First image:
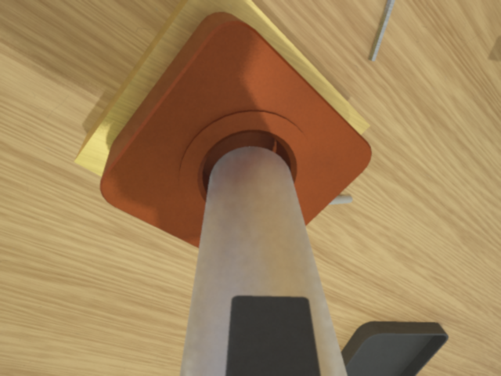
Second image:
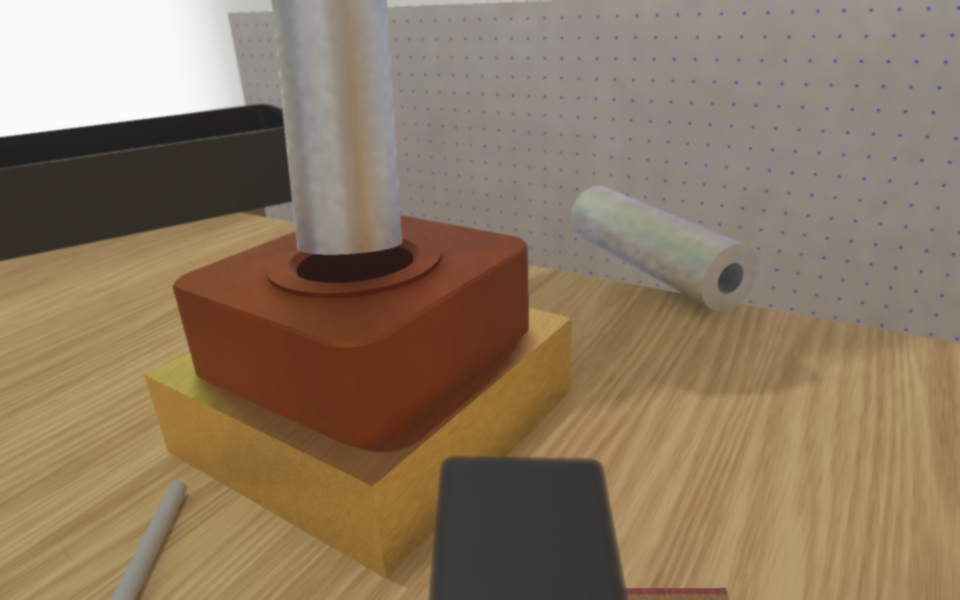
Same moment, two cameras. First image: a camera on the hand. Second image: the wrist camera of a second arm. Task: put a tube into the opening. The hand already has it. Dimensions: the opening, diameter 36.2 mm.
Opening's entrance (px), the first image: (248, 177)
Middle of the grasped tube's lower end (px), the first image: (250, 184)
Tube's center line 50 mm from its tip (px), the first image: (256, 281)
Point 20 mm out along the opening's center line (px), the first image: (260, 206)
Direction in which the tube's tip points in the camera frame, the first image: [-0.03, -0.51, 0.86]
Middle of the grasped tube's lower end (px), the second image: (350, 244)
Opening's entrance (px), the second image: (354, 256)
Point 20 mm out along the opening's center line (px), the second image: (346, 194)
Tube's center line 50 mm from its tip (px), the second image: (336, 74)
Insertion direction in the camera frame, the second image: [0.04, 0.90, 0.43]
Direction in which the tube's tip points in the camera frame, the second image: [0.03, 0.97, 0.25]
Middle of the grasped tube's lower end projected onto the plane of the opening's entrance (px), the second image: (352, 257)
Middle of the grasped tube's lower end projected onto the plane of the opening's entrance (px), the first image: (248, 179)
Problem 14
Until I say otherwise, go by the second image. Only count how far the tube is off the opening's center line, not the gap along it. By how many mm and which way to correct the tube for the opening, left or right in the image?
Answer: 0.8 mm right
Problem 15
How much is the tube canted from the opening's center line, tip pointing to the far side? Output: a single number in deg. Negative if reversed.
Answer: -10
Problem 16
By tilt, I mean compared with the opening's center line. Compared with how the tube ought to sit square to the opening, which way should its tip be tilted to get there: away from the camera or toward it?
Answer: Away from the camera
